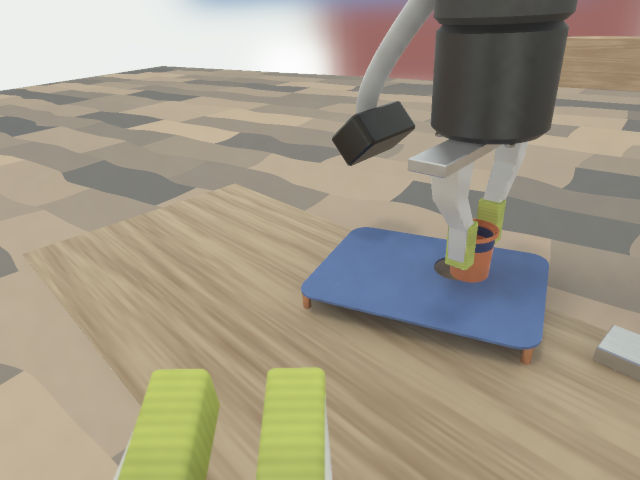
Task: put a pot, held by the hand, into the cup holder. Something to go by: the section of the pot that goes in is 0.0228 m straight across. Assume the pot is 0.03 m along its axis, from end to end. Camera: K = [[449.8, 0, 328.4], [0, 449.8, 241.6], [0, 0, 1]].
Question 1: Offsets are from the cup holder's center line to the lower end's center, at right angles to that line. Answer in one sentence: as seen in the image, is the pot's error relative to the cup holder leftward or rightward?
Its error is rightward.
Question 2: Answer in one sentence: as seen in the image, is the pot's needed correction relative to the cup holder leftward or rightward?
Its needed correction is leftward.
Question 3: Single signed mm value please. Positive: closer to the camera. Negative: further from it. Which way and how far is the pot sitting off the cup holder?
4.0
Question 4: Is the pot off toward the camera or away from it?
toward
